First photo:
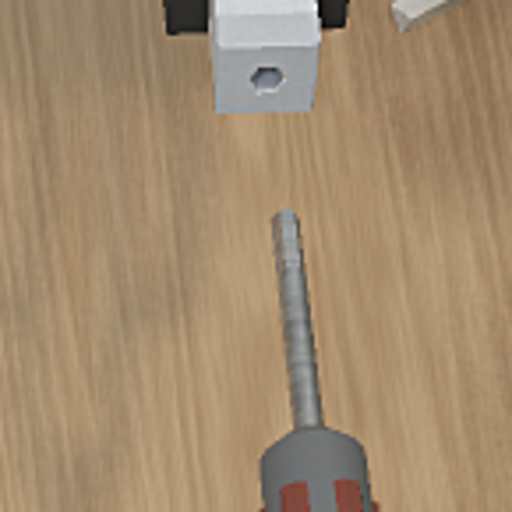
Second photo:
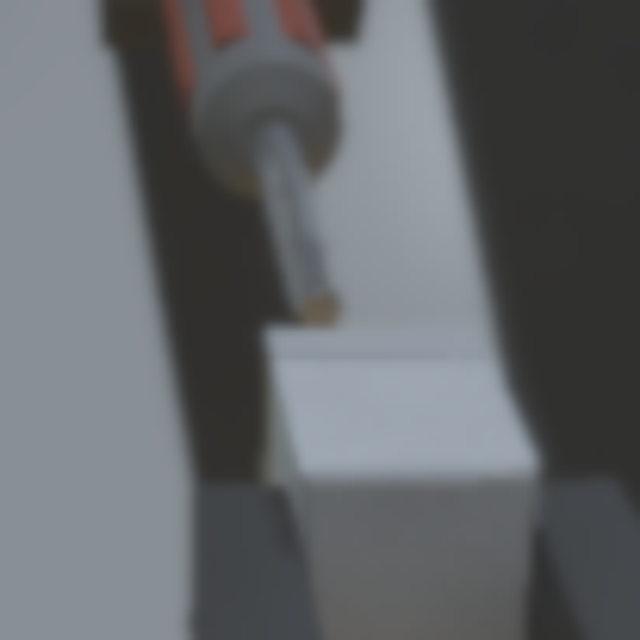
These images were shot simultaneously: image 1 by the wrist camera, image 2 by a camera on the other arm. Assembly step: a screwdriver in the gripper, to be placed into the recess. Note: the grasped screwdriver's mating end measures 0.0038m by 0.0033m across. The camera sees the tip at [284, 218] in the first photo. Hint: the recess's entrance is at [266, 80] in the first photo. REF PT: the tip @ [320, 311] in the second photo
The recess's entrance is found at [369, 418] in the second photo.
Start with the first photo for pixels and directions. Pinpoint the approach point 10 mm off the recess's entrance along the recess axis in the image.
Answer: [271, 136]
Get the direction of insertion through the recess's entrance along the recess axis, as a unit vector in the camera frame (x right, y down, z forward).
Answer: [-0.02, -0.88, 0.47]
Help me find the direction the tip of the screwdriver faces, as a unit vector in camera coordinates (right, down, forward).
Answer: [-0.03, -0.85, 0.53]
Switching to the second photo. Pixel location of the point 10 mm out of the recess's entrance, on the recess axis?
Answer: [351, 363]
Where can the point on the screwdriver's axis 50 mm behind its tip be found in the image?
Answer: [259, 87]
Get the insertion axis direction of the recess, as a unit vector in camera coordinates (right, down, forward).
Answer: [0.00, 0.29, -0.96]
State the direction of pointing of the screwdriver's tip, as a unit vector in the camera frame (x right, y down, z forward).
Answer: [0.01, 0.35, -0.94]
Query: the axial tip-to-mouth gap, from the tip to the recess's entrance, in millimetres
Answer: 23 mm
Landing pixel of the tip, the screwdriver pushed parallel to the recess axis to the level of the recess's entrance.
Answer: [356, 432]
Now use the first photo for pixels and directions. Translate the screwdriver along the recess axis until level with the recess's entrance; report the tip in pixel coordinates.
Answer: [272, 85]
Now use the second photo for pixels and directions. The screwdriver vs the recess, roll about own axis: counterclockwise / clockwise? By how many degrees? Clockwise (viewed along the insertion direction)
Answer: Hard to tell from this view: probably between 14° clockwise and 14° counterclockwise. I'd look again from closer, or from another side.
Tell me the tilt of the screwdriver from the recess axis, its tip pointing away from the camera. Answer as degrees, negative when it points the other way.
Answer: +3
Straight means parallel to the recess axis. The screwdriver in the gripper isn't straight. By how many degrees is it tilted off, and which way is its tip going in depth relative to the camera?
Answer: 3°, tip away from the camera
